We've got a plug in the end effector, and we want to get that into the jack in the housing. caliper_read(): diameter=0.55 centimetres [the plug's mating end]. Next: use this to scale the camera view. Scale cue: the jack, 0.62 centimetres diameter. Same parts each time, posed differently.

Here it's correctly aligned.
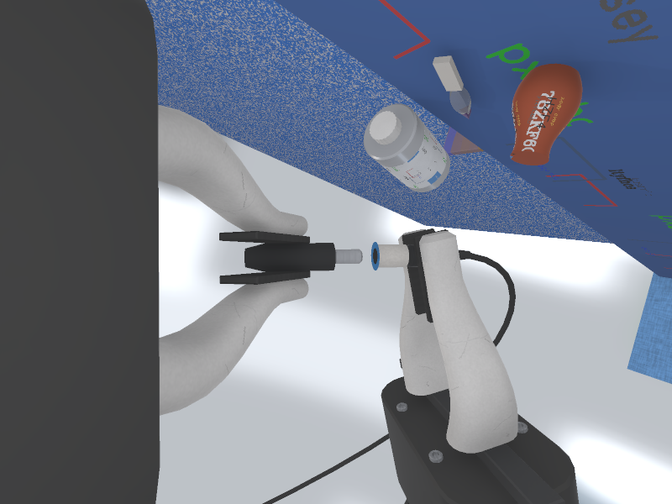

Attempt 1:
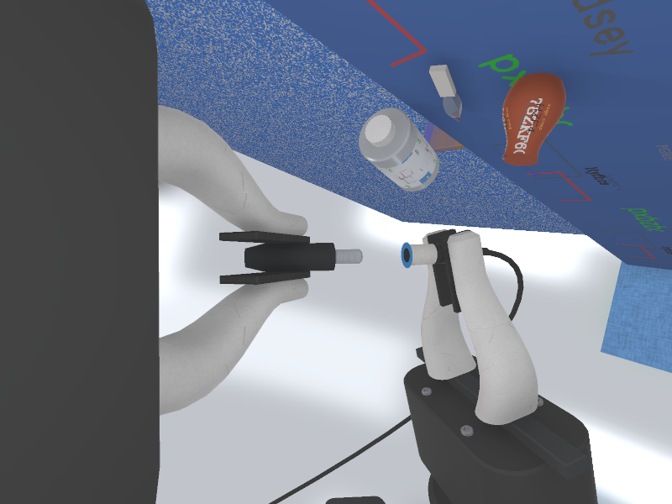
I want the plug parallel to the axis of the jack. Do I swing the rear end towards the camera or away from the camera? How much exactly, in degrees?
3 degrees towards
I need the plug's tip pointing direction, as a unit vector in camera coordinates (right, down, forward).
[0.98, -0.01, 0.18]

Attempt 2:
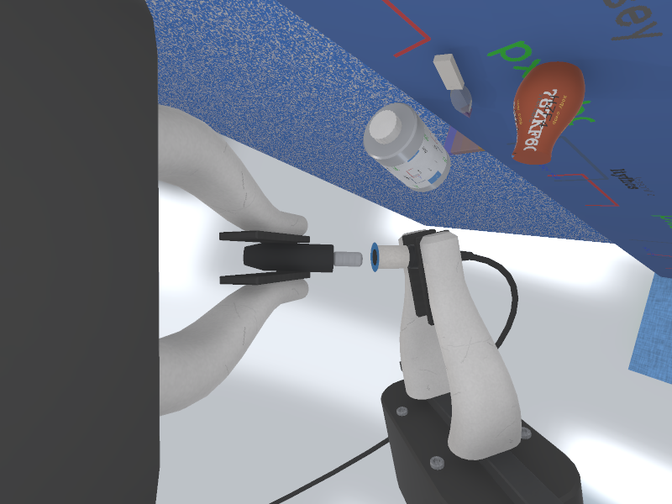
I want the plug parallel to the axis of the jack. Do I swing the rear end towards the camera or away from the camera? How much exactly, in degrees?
5 degrees towards
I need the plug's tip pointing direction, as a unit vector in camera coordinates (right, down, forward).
[0.99, 0.03, 0.10]

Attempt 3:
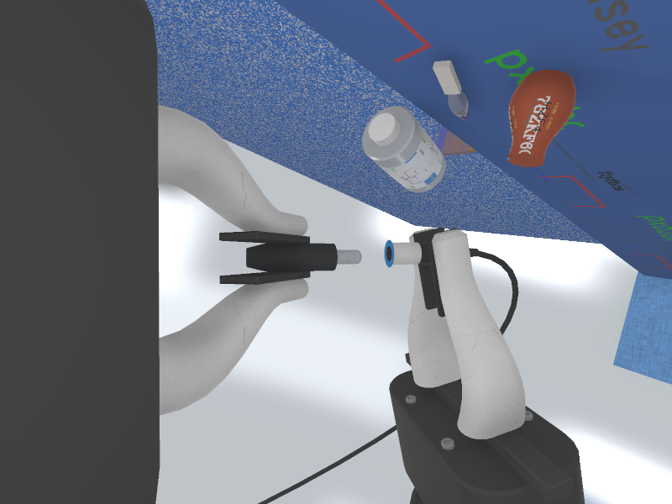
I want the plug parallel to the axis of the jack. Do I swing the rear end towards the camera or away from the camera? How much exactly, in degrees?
7 degrees away
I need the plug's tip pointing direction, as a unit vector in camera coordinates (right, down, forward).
[0.95, 0.00, 0.32]

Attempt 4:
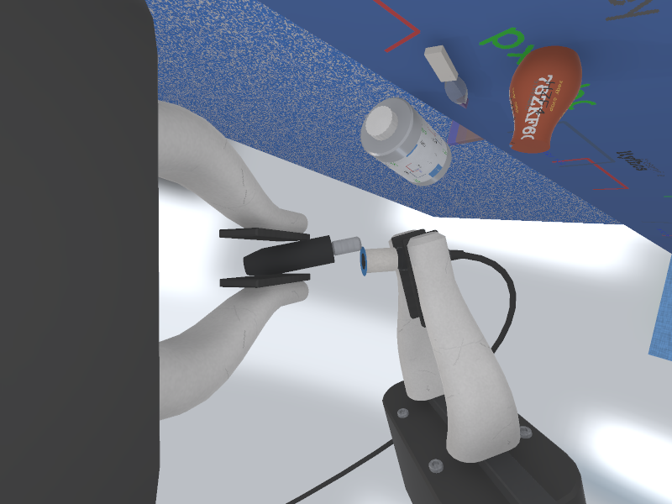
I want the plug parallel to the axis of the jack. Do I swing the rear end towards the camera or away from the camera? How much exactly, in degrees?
5 degrees towards
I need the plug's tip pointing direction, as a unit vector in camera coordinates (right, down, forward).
[0.98, -0.20, 0.07]
